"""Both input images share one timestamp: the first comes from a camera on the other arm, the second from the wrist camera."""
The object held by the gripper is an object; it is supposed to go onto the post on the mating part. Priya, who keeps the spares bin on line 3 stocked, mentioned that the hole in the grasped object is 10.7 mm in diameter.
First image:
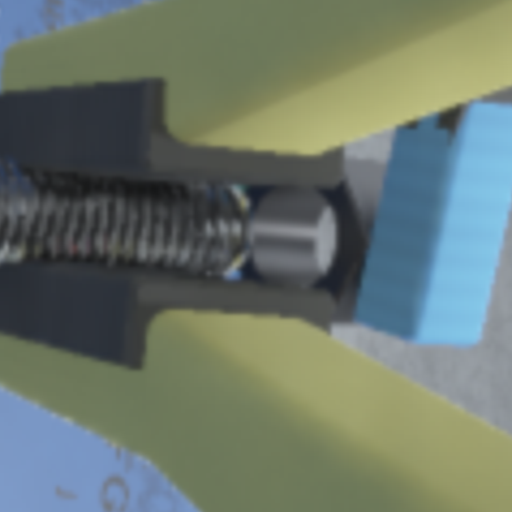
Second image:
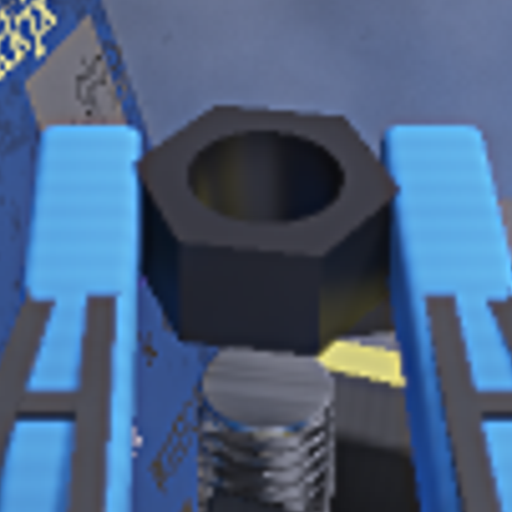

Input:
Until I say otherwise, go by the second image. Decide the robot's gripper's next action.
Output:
It's lined up and straight, so slide it straight on.

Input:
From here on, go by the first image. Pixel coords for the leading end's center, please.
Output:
[291, 236]

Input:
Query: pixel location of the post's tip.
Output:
[216, 229]

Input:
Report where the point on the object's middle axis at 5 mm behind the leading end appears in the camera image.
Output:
[331, 239]

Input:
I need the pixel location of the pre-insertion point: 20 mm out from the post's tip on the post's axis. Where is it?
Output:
[376, 242]

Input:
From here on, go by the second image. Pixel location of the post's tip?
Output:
[265, 383]

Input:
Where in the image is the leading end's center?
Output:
[264, 276]

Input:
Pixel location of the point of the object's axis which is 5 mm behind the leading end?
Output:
[265, 217]

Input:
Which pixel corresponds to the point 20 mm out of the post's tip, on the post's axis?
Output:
[269, 150]

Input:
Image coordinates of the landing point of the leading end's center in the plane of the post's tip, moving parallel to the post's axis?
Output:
[262, 382]

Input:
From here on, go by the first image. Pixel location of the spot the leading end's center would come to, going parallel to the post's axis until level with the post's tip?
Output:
[214, 229]
